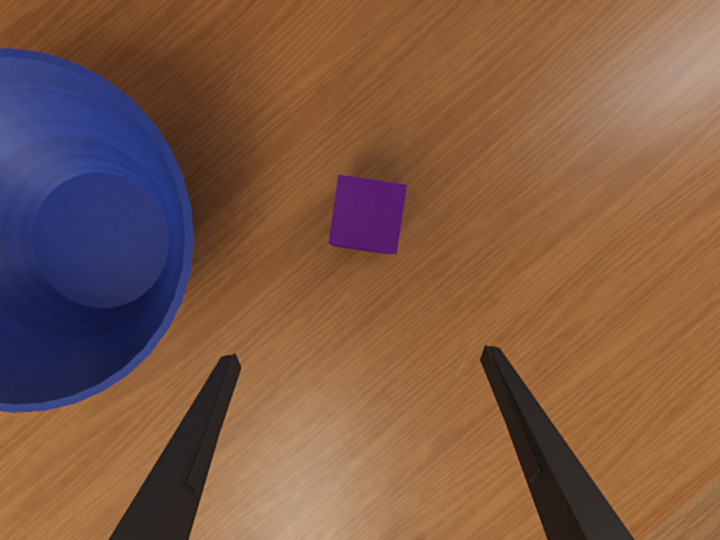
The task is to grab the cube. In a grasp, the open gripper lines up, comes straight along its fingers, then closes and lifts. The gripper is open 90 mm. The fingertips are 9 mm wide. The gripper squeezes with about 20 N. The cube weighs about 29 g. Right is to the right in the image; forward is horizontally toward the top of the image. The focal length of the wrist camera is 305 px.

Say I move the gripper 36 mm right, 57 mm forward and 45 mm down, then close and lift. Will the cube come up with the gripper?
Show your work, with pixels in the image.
Open fingertips: (342, 221) and (517, 215)
Their height above the table: 15 mm
Way in: a finger hits the cube at (340, 245).
Answer: No
